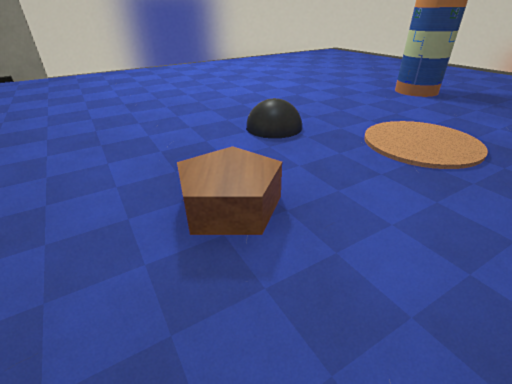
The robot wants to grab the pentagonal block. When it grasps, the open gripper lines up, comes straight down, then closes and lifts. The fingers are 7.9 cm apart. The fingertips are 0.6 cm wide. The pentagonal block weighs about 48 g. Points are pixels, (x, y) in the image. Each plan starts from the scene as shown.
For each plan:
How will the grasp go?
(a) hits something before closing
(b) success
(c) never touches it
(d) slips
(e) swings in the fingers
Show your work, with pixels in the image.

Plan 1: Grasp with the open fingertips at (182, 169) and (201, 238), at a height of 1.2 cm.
Way in: clear.
The fingers overlap it by 1.5 cm from their tips.
Width at the pads: 4.6 cm
Once gripped, the pads press on it about 20° from head-on.
Weight: about 48 g
Center of mass: (229, 188), 2.5 cm horizontally from the middle of where it's gripped
The pads can hold that.
Answer: b

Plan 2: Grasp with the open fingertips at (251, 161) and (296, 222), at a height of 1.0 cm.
Way in: clear.
The fingers overlap it by 1.7 cm from their tips.
They meet a corner or a slope.
That's too steep for friction to hold.
Answer: d

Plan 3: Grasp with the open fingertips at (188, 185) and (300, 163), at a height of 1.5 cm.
Way in: a finger hits the pentagonal block at (178, 169).
Answer: a

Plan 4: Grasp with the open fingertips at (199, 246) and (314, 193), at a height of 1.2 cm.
Way in: clear.
The fingers overlap it by 1.5 cm from their tips.
They meet a corner or a slope.
That's too steep for friction to hold.
Answer: d

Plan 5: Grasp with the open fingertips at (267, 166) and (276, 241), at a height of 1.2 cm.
Way in: clear.
The fingers overlap it by 1.5 cm from their tips.
They meet a corner or a slope.
That's too steep for friction to hold.
Answer: d
